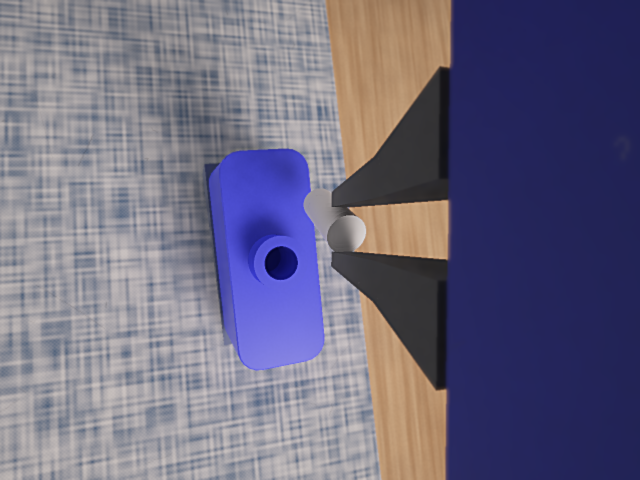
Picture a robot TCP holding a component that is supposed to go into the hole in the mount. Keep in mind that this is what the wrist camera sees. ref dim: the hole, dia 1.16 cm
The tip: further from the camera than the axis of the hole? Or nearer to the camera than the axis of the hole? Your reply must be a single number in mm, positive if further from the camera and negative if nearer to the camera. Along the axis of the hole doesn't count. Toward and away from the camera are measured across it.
+9

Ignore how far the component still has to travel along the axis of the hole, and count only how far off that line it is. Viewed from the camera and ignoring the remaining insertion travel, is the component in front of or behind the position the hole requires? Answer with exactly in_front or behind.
behind

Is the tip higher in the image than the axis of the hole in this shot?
yes

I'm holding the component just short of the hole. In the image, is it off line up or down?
up

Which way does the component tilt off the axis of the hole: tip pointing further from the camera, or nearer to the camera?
nearer

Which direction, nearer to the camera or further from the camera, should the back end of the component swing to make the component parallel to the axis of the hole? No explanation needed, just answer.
nearer

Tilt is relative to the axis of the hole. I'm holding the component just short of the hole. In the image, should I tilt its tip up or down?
Down

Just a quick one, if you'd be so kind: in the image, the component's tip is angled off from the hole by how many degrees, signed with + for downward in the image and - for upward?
-22°

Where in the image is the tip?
(318, 203)

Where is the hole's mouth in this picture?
(281, 263)

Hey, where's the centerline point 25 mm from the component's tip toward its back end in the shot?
(345, 233)

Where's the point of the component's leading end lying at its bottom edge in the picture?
(315, 218)

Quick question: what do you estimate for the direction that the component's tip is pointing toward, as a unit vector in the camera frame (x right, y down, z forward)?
[-0.31, -0.42, 0.85]

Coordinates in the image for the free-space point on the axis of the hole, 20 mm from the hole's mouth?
(296, 269)

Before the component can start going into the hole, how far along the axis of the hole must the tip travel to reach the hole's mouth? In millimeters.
Unclear when looking along the axis: roughly 3 to 19 mm. A look from the side would help.

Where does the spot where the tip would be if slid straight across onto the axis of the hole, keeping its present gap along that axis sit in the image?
(284, 264)
